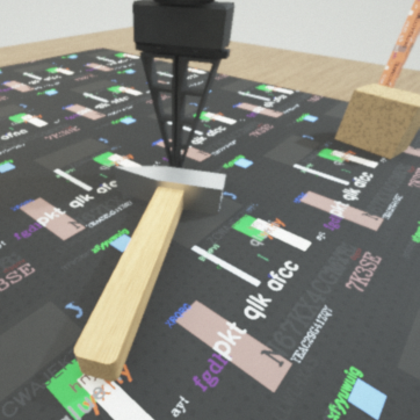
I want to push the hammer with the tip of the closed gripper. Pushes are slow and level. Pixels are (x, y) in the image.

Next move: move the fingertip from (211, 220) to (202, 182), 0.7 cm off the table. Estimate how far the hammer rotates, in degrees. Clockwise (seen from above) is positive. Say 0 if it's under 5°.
-46

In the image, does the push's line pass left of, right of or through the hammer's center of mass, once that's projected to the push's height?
Right of it

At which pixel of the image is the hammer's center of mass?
(175, 194)
